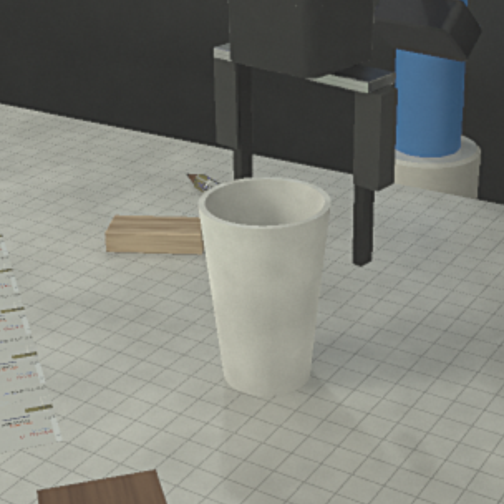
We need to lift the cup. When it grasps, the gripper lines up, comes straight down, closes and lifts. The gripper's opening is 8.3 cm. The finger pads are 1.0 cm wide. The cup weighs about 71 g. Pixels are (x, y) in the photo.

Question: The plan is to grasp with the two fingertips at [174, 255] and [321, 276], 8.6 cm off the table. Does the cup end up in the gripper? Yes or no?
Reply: No
